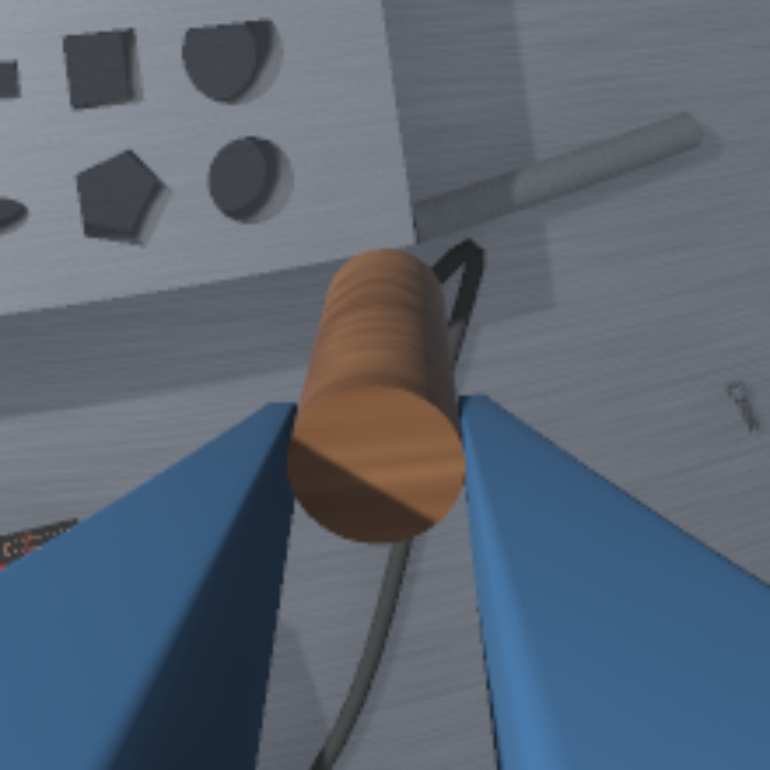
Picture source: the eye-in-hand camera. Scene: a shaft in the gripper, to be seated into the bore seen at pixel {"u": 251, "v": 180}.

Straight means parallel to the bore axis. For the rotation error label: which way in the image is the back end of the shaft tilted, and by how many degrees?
Left, 20°
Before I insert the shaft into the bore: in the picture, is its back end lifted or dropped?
Dropped
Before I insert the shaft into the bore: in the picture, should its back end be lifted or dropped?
Lifted
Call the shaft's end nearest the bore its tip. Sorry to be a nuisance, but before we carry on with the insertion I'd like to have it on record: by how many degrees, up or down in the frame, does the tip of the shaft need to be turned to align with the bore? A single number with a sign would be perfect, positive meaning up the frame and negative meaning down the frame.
-4°
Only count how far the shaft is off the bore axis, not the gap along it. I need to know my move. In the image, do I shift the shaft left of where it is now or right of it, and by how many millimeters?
Left of it, 2.0 mm
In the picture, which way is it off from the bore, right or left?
right
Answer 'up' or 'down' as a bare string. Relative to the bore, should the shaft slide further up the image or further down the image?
up
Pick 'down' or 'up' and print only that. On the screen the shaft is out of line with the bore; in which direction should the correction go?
up
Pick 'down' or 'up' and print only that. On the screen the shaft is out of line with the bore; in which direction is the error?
down
